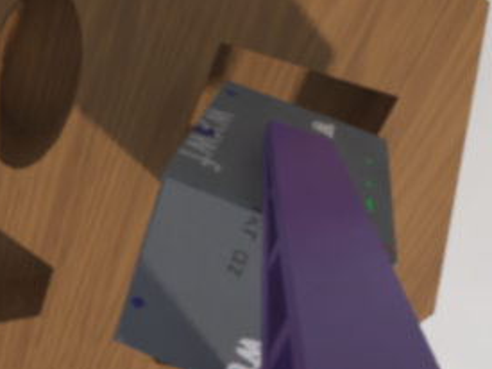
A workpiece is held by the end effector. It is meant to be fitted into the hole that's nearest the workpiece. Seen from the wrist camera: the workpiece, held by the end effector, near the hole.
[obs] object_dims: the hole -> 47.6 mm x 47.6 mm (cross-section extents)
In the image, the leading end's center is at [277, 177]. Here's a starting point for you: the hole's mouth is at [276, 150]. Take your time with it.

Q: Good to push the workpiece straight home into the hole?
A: No. Swing the workpiece's back end 14° right and 11° away from the camera, pivoting on its leading end. Roll it 3° clockwise, as seen from its back end. Then push it straight in.
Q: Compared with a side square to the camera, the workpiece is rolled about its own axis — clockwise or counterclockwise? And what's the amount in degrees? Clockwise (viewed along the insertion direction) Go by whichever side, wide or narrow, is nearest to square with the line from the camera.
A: clockwise, 5°
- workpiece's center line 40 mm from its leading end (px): [249, 273]
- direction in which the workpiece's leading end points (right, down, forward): [0.24, -0.37, 0.90]
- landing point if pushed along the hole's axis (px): [273, 158]
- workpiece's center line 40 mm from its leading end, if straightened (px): [310, 296]
